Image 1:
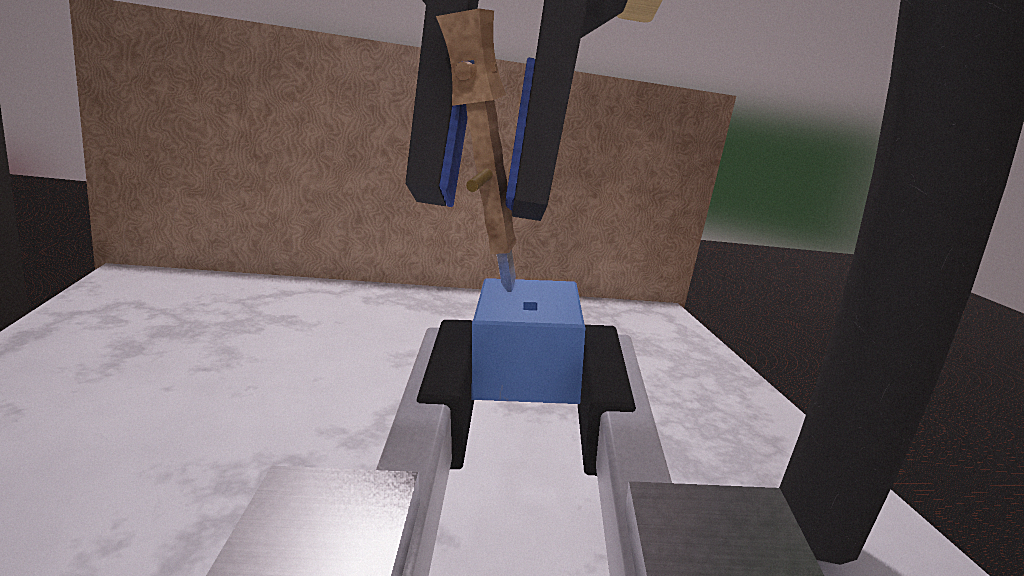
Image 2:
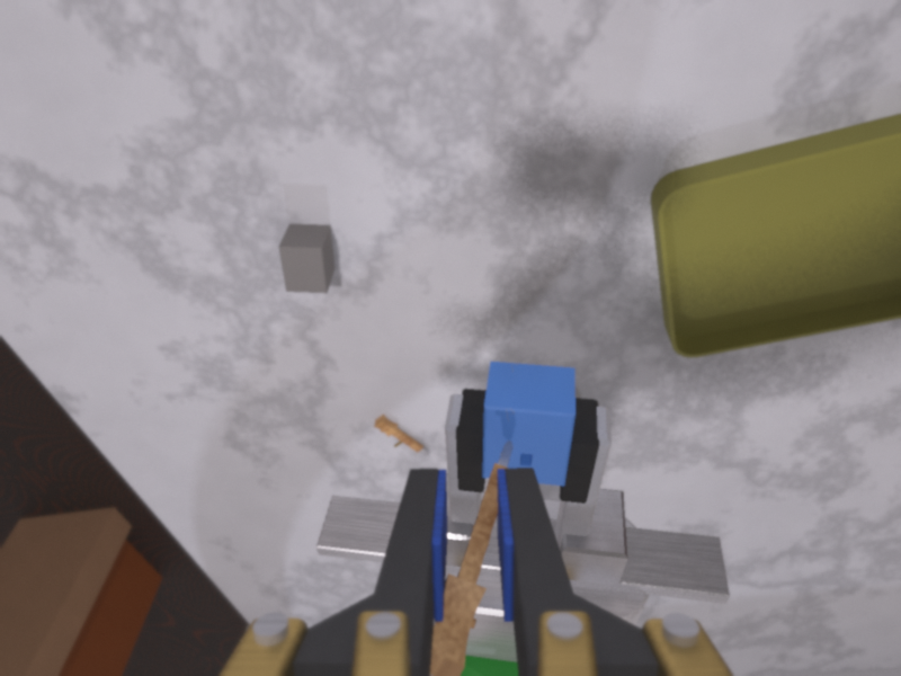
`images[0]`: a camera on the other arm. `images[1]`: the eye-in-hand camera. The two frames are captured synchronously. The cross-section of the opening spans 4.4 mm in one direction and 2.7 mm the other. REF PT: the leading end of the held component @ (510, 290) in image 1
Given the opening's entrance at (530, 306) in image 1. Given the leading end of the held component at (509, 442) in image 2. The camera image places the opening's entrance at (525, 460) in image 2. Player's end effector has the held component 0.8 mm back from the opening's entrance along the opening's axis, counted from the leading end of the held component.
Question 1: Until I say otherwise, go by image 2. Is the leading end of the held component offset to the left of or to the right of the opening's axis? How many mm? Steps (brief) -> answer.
Tip at (509, 442), opening at (525, 460)
Gap along the axis ≈ 0.8 mm
Pushed straight in, it lands at (509, 440)
Its miss has a component of 17.7 px to the left
Scale that way ≈ 4.23 px/mm
Offset = 17.7 / 4.23 = 4.2 mm
Final answer: Left, 4.2 mm
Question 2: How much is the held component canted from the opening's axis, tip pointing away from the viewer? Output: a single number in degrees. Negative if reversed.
-3
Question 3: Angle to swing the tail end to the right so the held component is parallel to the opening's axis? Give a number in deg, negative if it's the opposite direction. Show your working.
Tip at (509, 442)
50 mm back along its center line: (442, 655)
If it were straight, that would be at (489, 660)
The difference has a component of 47.9 px to the left
At about 5.7 px/mm, that's 47.9 / 5.7 = 8.4 mm
Its tail end leans asin(8.4 / 50) = 10° that way, so its tip points to the right
Final answer: 10
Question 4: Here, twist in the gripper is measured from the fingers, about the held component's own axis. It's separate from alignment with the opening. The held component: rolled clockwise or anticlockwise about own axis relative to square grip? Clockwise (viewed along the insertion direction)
Clockwise
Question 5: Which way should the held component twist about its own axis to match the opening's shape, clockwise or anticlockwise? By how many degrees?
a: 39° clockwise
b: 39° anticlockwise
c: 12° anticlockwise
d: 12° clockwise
c
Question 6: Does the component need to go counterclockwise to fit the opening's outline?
Yes
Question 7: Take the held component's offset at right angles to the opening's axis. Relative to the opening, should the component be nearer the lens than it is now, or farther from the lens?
Farther
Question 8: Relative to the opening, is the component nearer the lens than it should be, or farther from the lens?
Nearer
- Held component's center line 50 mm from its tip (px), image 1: (468, 26)
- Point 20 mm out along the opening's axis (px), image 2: (521, 531)
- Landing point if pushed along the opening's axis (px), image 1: (510, 294)
